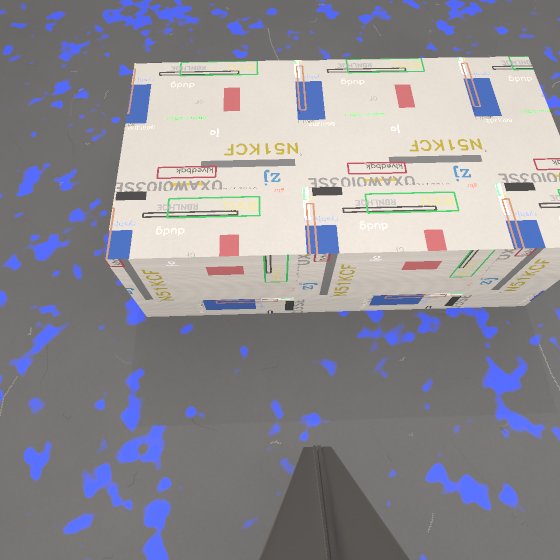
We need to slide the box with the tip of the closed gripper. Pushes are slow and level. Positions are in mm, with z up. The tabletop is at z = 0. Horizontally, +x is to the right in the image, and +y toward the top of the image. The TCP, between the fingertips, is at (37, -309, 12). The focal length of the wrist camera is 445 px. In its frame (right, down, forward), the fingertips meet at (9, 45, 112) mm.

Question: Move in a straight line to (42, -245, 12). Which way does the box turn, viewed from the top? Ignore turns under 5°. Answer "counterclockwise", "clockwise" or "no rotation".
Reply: no rotation

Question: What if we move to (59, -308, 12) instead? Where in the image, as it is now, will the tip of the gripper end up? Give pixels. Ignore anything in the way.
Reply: (403, 457)
